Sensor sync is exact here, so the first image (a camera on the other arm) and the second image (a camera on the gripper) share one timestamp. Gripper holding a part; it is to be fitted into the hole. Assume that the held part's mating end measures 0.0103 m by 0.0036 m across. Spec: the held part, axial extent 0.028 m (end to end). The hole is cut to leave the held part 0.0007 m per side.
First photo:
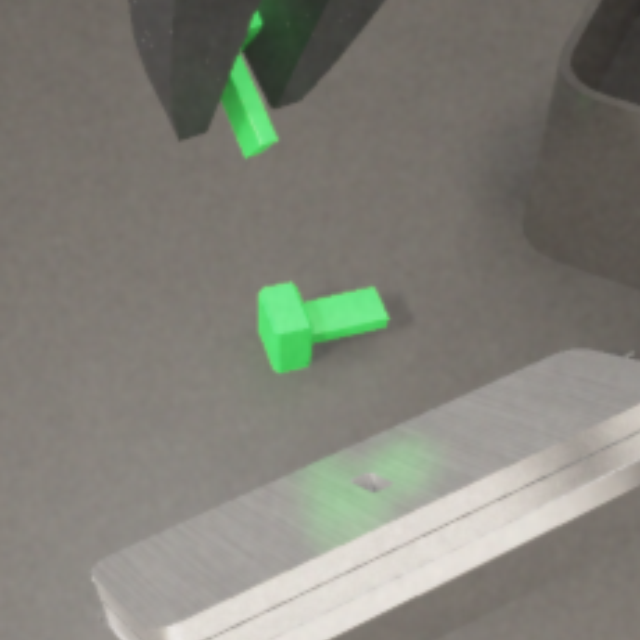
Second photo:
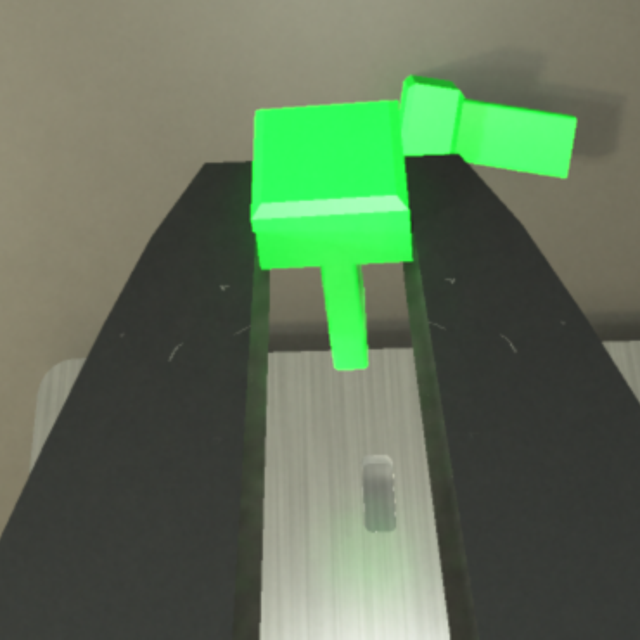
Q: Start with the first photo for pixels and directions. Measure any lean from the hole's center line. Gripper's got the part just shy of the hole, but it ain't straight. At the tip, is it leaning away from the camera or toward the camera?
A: Toward
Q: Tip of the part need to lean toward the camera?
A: No
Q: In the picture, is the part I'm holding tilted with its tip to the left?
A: No
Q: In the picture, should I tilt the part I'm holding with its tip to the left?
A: Yes
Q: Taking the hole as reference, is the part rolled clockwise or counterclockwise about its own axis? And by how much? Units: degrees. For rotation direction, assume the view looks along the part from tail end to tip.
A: 0°
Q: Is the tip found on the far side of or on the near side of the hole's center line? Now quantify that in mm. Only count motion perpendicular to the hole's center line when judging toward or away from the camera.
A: 0.2 mm to the near side
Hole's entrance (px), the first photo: [371, 482]
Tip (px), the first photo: [261, 148]
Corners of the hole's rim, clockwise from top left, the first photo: [348, 480], [369, 471], [395, 483], [374, 493]
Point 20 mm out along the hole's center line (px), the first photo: [344, 392]
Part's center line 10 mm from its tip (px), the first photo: [239, 99]
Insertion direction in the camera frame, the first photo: [0.29, 0.90, 0.32]
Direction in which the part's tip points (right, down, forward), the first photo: [0.41, 0.91, 0.08]
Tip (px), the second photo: [349, 328]
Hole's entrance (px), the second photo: [378, 493]
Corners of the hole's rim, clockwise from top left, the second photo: [360, 455], [391, 454], [397, 532], [364, 532]
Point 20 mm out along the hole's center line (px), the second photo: [376, 458]
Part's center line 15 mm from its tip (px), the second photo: [338, 241]
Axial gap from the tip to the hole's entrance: 71.1 mm
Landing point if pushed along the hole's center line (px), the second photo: [366, 490]
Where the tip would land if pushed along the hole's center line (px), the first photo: [362, 485]
